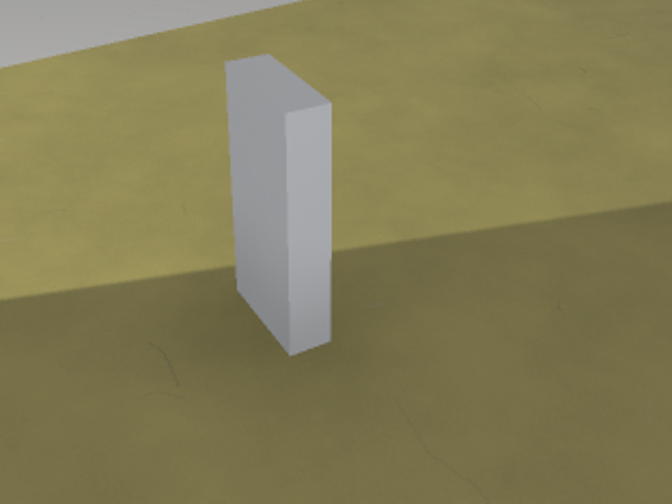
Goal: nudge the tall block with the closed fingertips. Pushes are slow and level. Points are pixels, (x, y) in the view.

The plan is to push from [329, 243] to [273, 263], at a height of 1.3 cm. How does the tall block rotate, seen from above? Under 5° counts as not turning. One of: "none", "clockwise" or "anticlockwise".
anticlockwise
